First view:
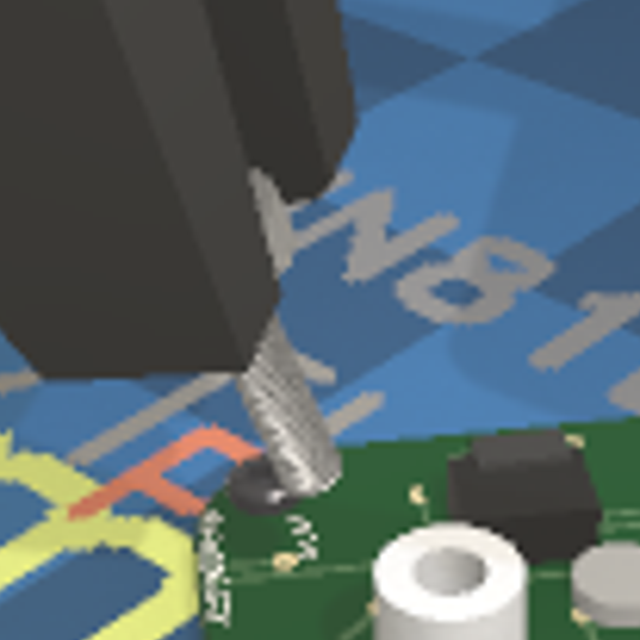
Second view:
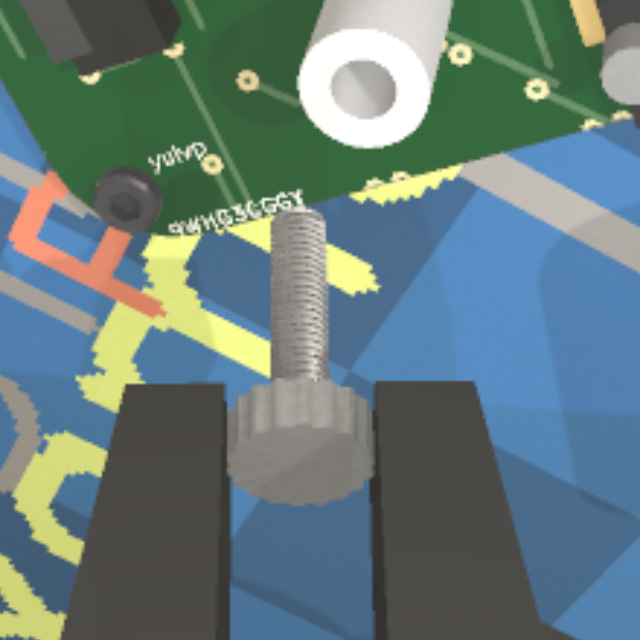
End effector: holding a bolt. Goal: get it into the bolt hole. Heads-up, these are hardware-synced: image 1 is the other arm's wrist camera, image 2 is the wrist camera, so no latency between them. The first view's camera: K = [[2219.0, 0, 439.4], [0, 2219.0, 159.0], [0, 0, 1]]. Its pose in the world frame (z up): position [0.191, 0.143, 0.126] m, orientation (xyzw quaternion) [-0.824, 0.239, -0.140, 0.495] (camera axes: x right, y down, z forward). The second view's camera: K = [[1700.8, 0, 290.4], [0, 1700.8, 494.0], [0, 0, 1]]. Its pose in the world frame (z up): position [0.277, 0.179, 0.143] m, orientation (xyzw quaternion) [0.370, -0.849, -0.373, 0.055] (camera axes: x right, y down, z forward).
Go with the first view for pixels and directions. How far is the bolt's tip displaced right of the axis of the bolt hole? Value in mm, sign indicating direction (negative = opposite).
-8.1

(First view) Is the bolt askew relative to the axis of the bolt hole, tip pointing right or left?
Right

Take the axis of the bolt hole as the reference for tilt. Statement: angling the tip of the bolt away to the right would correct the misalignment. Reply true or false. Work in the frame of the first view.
false

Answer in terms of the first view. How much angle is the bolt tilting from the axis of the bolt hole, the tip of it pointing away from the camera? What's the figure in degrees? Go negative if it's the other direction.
6

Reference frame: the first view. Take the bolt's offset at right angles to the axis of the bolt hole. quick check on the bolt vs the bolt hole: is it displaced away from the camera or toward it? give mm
away from the camera, 6.6 mm

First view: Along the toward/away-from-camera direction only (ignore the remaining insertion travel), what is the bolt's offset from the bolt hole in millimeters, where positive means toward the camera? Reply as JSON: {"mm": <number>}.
{"mm": -6.6}
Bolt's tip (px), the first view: (313, 475)
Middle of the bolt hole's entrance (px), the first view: (449, 571)
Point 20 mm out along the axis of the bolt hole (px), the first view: (447, 282)
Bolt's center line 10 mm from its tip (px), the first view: (258, 354)
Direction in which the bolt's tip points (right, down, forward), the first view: [0.29, 0.79, 0.55]
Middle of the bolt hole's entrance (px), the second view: (363, 89)
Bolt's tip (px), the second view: (298, 224)
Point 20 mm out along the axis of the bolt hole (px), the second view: (311, 261)
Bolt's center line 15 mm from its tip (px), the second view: (300, 397)
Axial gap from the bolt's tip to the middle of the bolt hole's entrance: 2.4 mm
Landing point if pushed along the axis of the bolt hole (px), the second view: (304, 205)
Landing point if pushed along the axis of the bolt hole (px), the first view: (314, 507)
